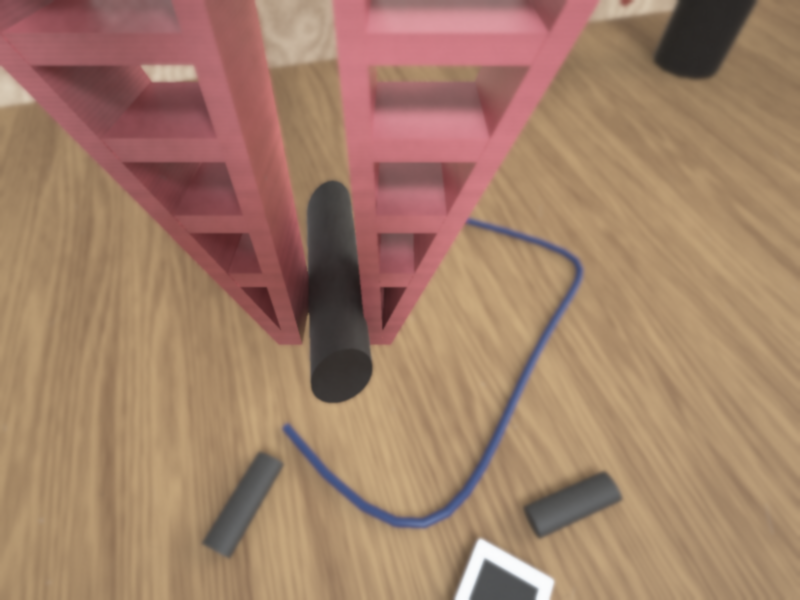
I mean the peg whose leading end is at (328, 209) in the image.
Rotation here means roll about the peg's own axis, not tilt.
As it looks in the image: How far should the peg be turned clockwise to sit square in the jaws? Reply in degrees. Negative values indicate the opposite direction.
-19

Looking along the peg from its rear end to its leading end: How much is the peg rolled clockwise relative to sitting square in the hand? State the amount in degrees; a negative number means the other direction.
19

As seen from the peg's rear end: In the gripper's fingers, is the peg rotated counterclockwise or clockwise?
clockwise

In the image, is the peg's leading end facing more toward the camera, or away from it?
away
